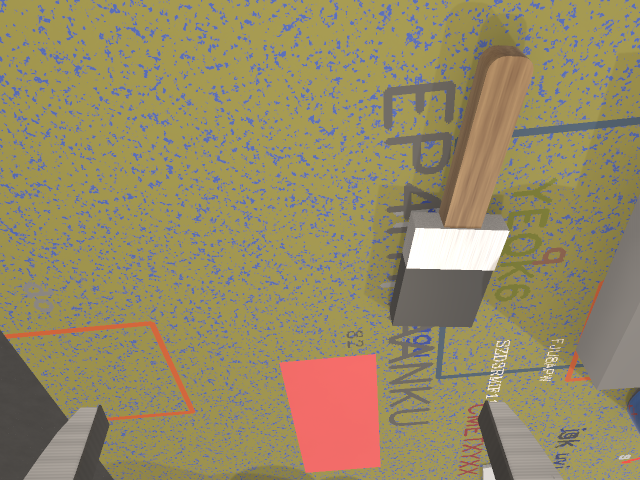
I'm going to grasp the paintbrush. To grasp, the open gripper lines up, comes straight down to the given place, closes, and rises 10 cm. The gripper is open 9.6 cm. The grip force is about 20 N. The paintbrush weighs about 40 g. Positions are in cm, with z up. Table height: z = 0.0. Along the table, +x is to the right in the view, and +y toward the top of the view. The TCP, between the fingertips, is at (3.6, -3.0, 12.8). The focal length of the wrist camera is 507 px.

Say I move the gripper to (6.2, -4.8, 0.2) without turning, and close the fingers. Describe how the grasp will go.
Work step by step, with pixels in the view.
Open fingertips: (251, 191) and (454, 192)
Their height above the table: 0.2 cm
Way in: a finger hits the paintbrush at (458, 211).
Answer: A finger hits the paintbrush on the way in.
